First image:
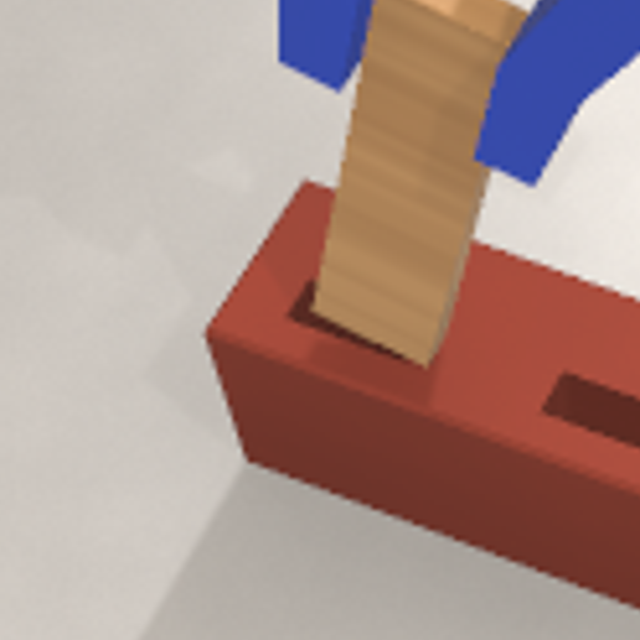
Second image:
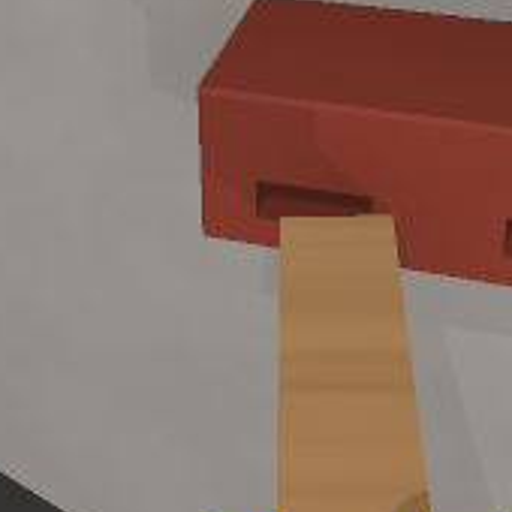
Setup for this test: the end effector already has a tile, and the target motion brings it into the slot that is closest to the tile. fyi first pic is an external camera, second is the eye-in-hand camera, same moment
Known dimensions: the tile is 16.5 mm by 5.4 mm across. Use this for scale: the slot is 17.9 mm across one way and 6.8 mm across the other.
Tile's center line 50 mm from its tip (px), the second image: [350, 477]
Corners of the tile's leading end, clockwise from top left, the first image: [331, 280], [445, 335], [427, 368], [312, 312]
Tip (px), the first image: [379, 324]
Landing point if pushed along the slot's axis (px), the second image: [341, 218]

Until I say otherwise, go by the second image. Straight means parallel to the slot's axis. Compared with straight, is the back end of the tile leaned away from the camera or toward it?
Toward the camera
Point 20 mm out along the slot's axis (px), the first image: [335, 233]
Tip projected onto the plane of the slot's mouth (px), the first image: [382, 337]

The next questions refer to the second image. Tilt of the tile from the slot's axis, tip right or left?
Left
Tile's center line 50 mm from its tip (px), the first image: [426, 123]
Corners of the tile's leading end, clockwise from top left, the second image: [279, 215], [392, 215], [391, 245], [280, 246]
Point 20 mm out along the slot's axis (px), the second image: [278, 287]
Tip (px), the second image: [336, 231]
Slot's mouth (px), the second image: [313, 207]

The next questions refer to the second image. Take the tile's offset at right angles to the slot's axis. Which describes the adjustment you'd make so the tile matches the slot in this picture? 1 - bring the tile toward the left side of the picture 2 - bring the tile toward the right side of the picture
1

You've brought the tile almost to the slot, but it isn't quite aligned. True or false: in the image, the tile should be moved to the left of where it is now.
True
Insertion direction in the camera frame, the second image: [0.30, -0.49, 0.82]

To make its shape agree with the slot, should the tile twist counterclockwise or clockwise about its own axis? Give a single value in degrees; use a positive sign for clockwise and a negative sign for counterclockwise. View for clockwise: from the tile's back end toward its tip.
+1
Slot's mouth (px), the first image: [357, 320]

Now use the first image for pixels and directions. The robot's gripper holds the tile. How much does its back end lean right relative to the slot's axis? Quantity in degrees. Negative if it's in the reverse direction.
+12

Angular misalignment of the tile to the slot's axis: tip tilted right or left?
Left
